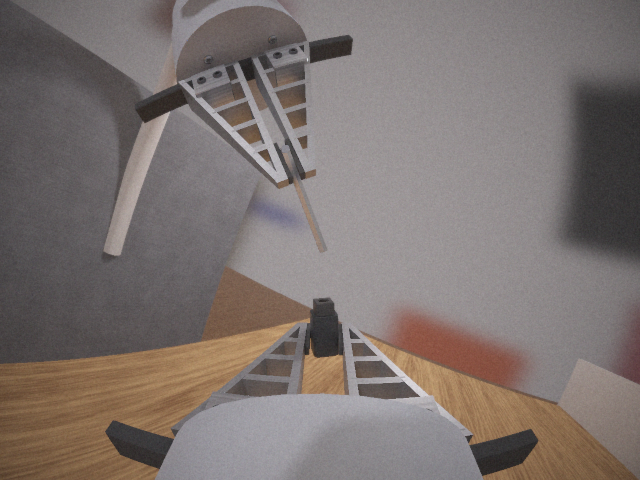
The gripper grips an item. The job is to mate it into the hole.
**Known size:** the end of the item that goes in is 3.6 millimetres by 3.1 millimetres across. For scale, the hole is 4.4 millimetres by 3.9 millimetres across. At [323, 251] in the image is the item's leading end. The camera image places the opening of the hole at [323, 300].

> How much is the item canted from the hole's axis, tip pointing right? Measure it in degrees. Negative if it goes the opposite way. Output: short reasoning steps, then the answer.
Tip at [323, 251]
30 mm back along its center line: [296, 179]
If it were straight, that would be at [321, 175]
The difference has a component of 25.3 px left
At about 2.56 px/mm, that's 25.3 / 2.56 = 9.9 mm
Its back end leans asin(9.9 / 30) = 19° that way, so its tip points right
Final answer: 19
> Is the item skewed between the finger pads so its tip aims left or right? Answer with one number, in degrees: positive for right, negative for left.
0
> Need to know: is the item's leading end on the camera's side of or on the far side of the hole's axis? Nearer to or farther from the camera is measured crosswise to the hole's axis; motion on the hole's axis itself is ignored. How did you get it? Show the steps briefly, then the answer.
Tip at [323, 251], hole at [323, 300]
Gap along the axis ≈ 21.3 mm
Pushed straight in, it lands at [324, 303]
Its miss has a component of 2.5 px towards the camera
Scale that way ≈ 0.7 px/mm
Offset = 2.5 / 0.7 = 3.6 mm
Final answer: Camera's side
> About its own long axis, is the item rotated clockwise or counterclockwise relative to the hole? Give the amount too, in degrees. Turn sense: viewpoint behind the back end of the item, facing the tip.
Hard to tell from this view: probably between 38° clockwise and 13° counterclockwise. I'd look again from closer, or from another side.
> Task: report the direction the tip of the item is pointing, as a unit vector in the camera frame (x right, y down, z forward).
[0.35, 0.93, 0.14]
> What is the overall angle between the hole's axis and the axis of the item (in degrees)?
20°
